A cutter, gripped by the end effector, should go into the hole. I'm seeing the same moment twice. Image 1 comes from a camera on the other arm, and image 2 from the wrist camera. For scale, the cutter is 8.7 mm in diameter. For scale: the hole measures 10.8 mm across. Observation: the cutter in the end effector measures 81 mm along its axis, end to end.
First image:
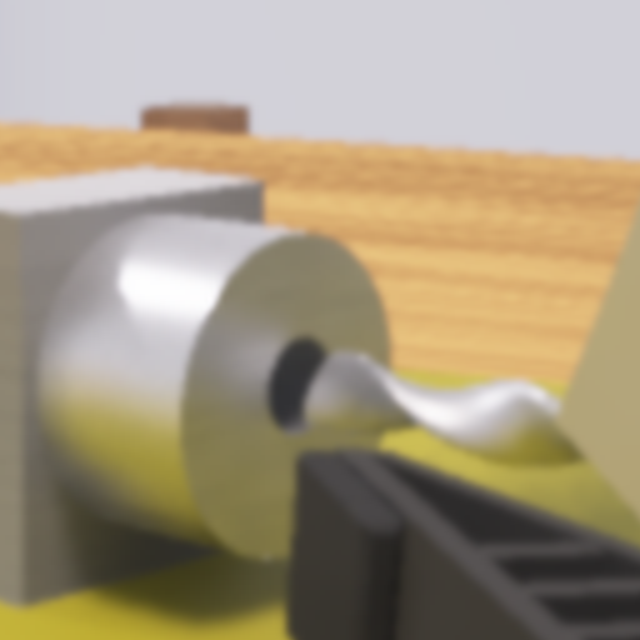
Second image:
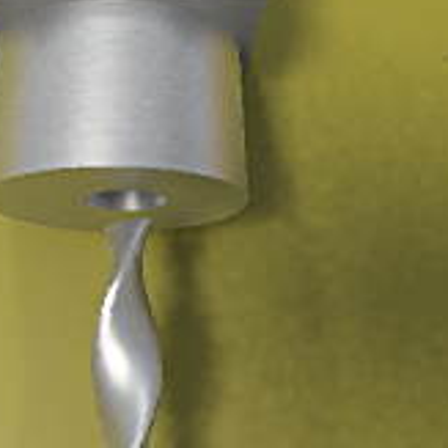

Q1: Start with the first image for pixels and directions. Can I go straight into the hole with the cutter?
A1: Yes. It's lined up and straight, so push it straight in.
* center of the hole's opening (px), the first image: [300, 386]
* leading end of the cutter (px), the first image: [323, 388]
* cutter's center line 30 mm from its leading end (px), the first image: [554, 430]
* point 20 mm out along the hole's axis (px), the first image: [447, 413]
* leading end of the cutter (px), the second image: [127, 224]
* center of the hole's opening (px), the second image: [125, 200]
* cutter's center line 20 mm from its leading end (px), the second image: [126, 406]
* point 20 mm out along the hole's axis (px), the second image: [123, 376]
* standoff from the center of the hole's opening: 3.0 mm
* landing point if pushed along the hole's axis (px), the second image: [128, 200]
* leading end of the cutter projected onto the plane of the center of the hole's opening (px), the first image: [302, 384]
